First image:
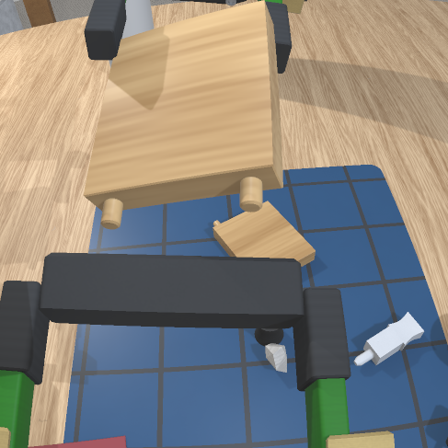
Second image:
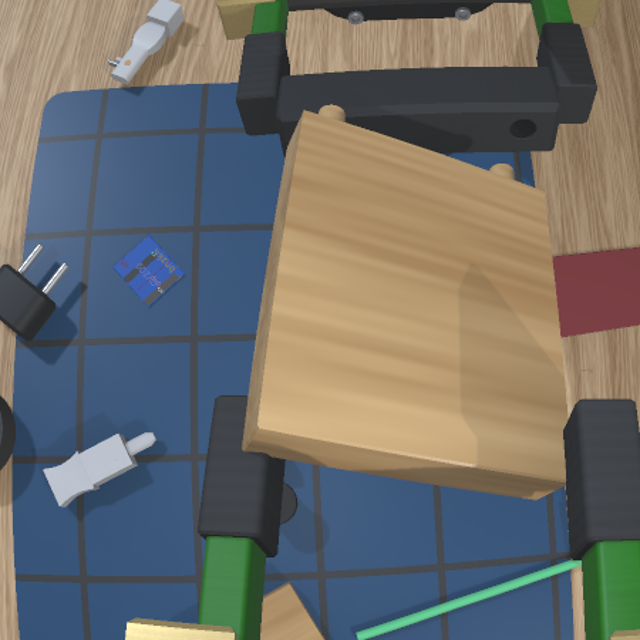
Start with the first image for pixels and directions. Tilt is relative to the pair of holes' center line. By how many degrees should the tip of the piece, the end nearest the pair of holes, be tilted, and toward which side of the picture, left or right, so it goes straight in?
3° to the right
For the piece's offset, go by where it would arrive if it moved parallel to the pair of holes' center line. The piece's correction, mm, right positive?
-5 mm
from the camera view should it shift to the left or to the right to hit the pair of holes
to the left
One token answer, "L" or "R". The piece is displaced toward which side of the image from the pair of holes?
R
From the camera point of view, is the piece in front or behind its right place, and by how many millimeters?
In front, 7 mm
